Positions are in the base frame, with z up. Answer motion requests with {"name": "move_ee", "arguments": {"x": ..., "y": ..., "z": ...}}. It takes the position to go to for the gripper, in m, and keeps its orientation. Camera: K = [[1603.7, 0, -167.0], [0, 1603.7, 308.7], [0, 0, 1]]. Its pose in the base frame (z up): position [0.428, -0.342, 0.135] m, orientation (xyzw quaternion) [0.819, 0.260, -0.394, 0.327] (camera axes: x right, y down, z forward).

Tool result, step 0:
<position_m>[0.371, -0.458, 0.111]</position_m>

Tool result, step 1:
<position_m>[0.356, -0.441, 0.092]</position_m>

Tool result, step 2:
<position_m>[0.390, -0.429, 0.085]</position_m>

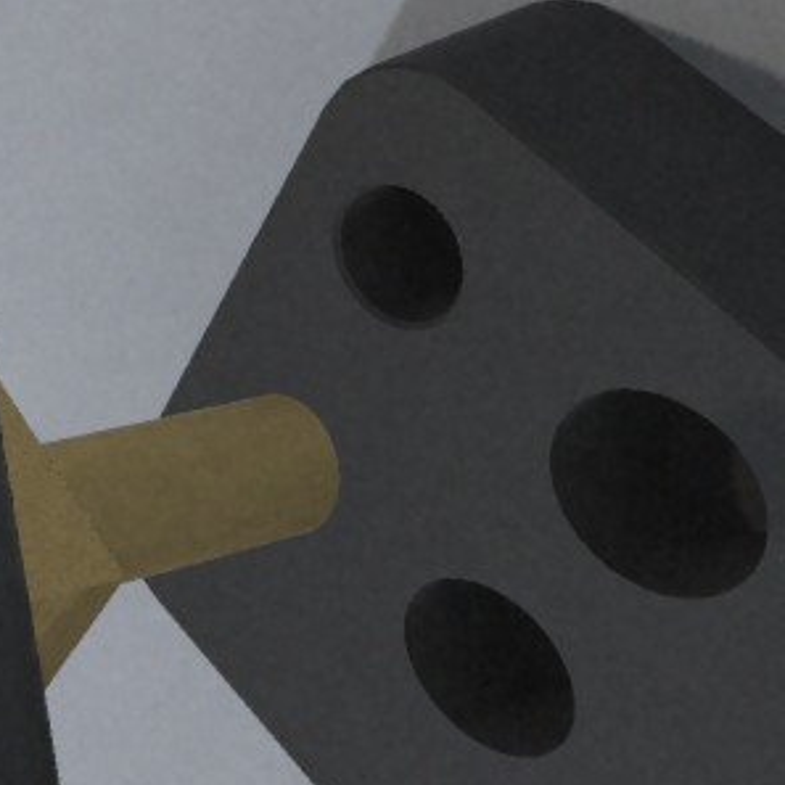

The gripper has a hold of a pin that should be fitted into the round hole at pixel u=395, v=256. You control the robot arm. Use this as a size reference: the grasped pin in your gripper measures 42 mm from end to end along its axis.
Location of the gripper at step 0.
[0.371, -0.458, 0.111]
